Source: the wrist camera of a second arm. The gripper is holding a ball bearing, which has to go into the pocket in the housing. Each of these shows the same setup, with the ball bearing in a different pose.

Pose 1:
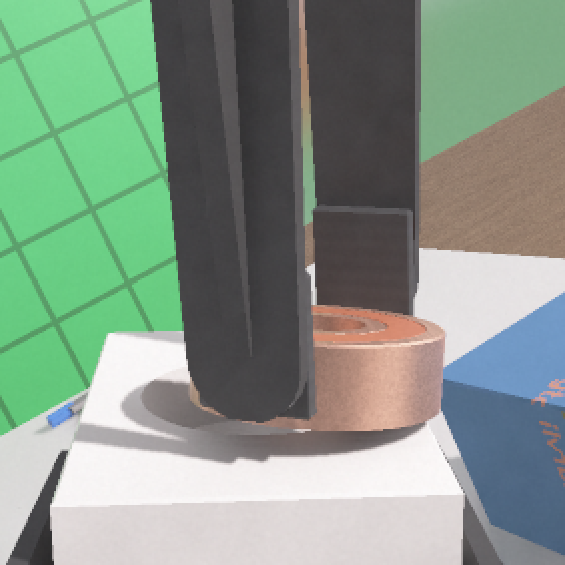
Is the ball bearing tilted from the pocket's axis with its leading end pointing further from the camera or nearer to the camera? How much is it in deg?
6° nearer
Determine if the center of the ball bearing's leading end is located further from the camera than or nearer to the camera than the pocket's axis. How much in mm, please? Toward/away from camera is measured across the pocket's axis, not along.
9.6 mm nearer

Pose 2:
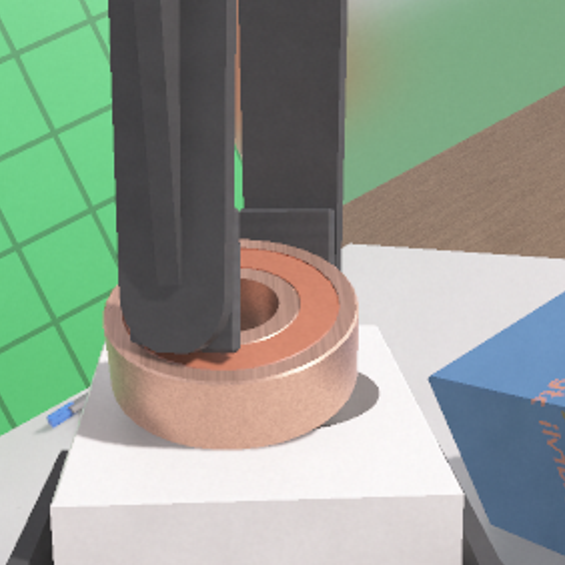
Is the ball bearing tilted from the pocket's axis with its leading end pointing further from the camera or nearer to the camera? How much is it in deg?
20° further
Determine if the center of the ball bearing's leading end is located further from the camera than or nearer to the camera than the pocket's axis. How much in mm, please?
6.5 mm nearer

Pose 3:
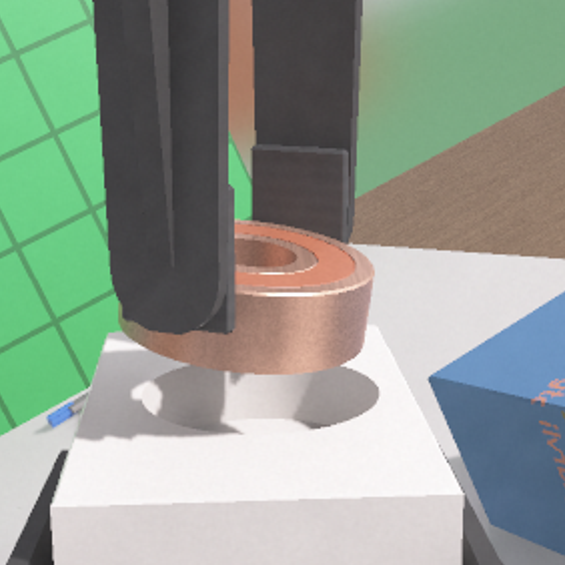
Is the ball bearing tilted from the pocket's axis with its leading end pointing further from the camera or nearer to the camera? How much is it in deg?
5° further
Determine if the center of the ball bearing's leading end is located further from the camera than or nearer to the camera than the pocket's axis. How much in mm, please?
5.5 mm nearer

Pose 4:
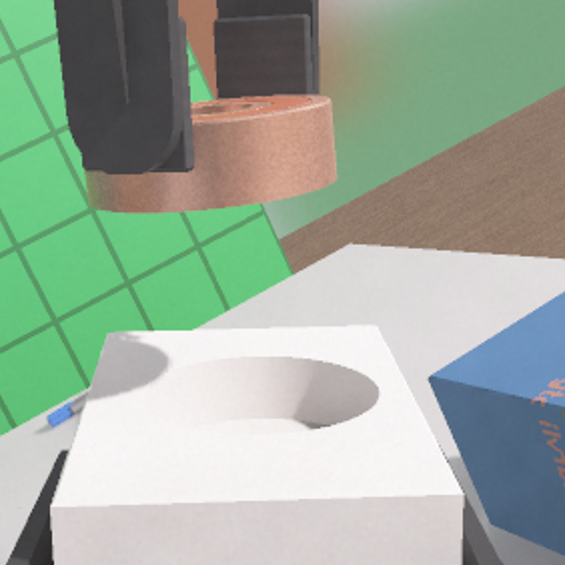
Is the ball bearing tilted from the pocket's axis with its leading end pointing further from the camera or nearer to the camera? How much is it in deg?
0°
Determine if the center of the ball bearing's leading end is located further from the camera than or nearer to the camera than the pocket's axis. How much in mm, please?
2.2 mm nearer

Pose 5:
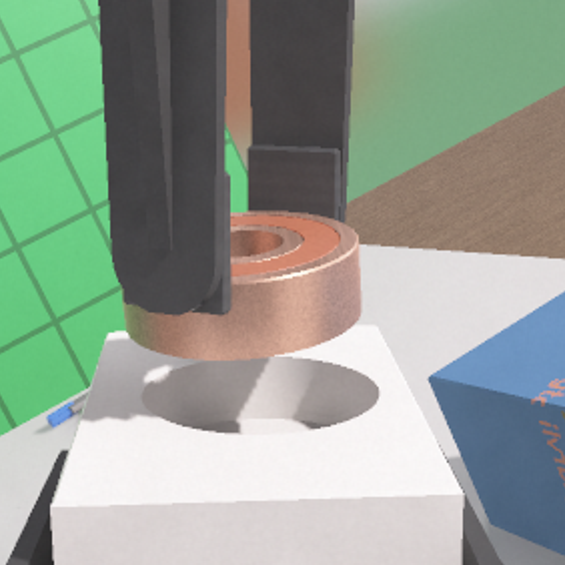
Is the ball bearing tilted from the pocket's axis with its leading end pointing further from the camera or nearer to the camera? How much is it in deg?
5° further
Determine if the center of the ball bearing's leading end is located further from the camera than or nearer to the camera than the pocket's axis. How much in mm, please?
1.3 mm further

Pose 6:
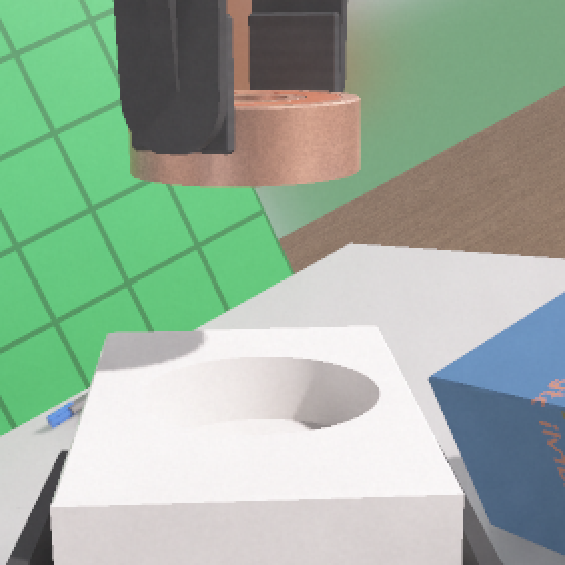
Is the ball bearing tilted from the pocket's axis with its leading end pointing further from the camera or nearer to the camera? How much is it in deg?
0°
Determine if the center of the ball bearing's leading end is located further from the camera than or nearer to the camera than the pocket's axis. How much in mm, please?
11.7 mm further

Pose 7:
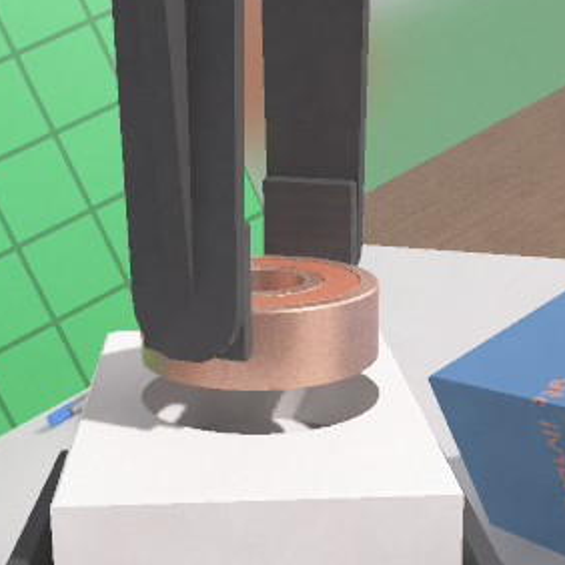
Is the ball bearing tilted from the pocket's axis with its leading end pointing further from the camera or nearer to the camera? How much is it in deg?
0°
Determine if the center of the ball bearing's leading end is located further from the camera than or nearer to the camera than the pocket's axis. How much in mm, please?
0.0 mm

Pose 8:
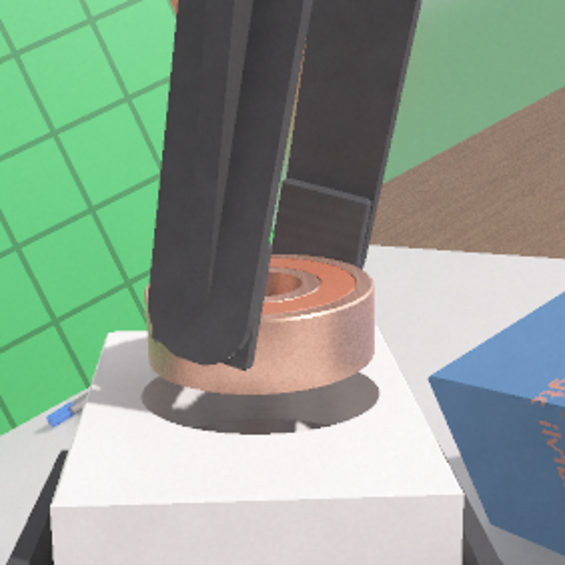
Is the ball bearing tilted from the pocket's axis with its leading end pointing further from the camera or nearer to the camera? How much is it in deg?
3° further
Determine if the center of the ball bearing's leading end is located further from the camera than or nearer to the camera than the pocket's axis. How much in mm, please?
7.0 mm further
